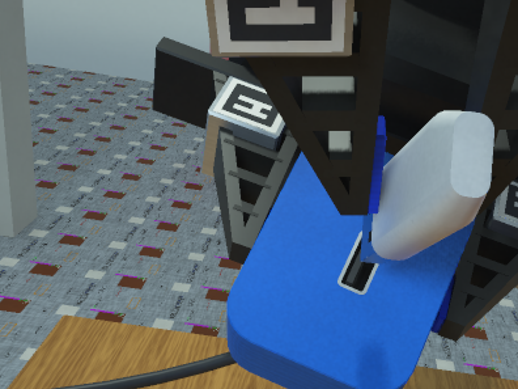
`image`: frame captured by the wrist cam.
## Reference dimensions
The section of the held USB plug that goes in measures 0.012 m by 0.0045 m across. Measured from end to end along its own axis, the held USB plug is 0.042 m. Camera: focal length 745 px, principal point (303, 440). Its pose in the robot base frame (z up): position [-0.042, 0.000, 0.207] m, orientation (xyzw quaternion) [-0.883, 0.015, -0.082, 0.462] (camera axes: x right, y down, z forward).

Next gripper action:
Swing the held USB plug's tail end 12.0 degrees to the left and 14.8 degrees away from the viewer, pivoting on its tip. Turn it 22.0 degrees clockwise, as seen from its tail end. Then guide it straight in.
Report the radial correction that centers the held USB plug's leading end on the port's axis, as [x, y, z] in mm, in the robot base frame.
[0.0, -0.1, -0.1]
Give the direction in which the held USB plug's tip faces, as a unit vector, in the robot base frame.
[-0.05, 0.84, -0.54]
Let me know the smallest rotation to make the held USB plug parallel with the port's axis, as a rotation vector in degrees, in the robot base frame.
[-18, -5, -6]
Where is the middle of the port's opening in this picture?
(362, 262)
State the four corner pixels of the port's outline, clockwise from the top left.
(363, 233), (384, 242), (362, 292), (340, 282)
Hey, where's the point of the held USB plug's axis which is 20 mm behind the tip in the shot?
(411, 201)
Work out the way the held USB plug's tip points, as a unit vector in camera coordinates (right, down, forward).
[-0.21, -0.05, 0.98]
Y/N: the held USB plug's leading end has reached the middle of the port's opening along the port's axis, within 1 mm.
no
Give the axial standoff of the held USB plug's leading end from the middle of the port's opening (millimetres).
12
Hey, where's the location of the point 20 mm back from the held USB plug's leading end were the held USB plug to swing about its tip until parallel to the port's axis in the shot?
(397, 162)
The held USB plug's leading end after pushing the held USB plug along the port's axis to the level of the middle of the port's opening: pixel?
(362, 261)
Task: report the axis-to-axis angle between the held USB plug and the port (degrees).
19.0
